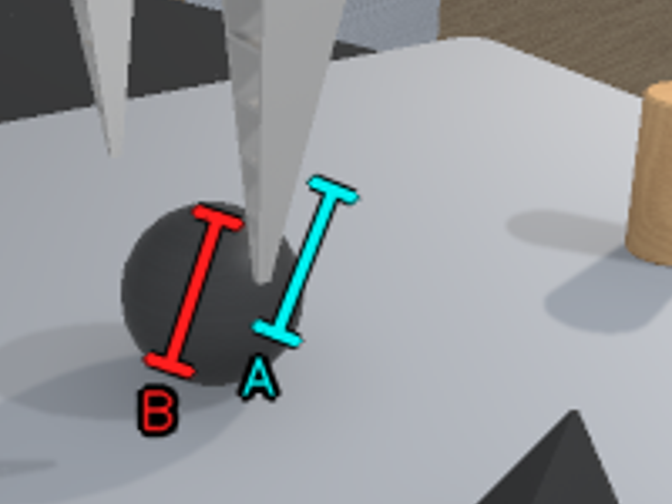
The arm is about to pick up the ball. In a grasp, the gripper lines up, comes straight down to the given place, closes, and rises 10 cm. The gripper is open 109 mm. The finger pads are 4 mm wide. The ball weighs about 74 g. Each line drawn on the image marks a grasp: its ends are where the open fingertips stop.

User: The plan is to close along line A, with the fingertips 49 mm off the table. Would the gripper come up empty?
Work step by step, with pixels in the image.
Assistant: Open fingertips: (276, 333) and (333, 189)
Way in: clear.
Between the pads: nothing. They close 5 mm to the side of it.
Answer: Yes.
